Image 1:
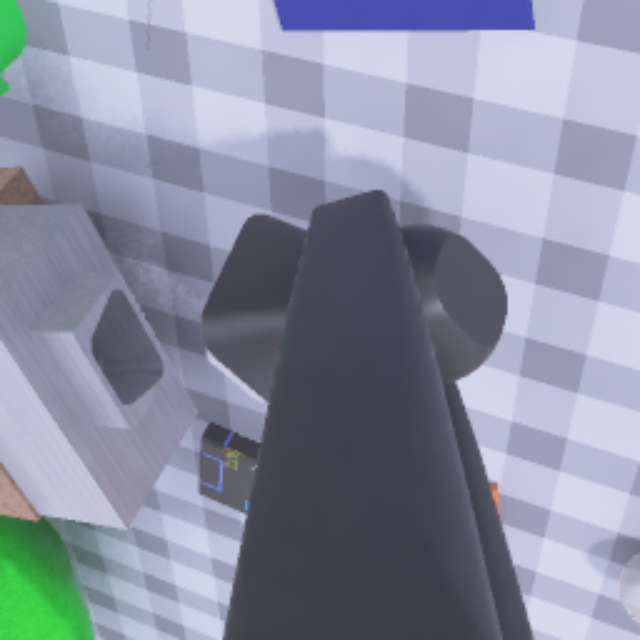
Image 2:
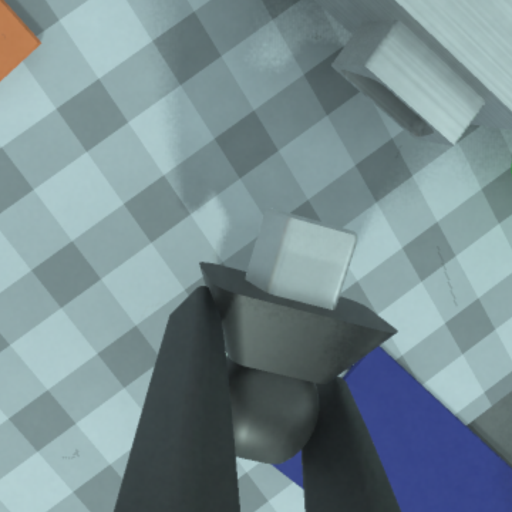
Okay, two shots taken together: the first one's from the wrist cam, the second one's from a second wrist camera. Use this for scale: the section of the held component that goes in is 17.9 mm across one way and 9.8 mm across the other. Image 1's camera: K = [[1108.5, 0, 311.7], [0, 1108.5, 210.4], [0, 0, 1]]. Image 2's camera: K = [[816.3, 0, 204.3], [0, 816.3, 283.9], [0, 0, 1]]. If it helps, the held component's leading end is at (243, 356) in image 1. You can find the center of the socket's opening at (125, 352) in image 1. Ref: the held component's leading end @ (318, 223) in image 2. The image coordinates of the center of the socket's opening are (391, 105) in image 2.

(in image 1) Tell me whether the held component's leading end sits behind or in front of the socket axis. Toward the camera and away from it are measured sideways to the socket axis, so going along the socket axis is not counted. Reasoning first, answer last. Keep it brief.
Image 1: tip at (243, 356), socket at (125, 352)
Image 2: tip at (318, 223), socket at (391, 105)
Let g be the gap along the axis, d the offset away from image 1's camera, and s the offset downward in image 1
s ≈ -0.8 mm
In image 1 it looks 17.7 mm out along the axis: 0.77 g + 0.64 d = 17.7
In image 2 it looks 1.7 mm across the axis (right is positive): -0.95 d - 0.3 s = 1.7
Solving: g = 24.3 mm, d = -1.5 mm
Answer: In front
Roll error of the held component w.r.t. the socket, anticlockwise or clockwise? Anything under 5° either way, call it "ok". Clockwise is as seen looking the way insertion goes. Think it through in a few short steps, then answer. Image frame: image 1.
Across its tip, its midline runs from (205, 323) to (280, 387)
Matched to the socket, that would run from (208, 317) to (277, 393)
So it's rolled about 8° anticlockwise
Answer: Anticlockwise
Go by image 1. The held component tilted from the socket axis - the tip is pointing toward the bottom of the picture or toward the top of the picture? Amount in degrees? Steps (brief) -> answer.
Tip at (243, 356)
30 mm back along its center line: (389, 314)
If it were straight, that would be at (423, 368)
The difference has a component of 50.7 px toward the top of the picture
At about 7.38 px/mm, that's 50.7 / 7.38 = 6.9 mm
Its back end leans asin(6.9 / 30) = 13° that way, so its tip points toward the bottom of the picture
Answer: Down, 13°
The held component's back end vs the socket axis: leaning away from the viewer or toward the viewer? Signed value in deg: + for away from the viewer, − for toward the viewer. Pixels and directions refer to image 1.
-16
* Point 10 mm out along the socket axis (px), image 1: (174, 356)
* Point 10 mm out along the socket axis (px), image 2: (358, 151)
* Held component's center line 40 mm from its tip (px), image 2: (253, 427)
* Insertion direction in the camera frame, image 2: [0.58, -0.81, -0.06]
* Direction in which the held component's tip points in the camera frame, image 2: [0.28, -0.94, -0.18]
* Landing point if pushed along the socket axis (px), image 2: (399, 111)
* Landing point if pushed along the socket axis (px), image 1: (120, 347)
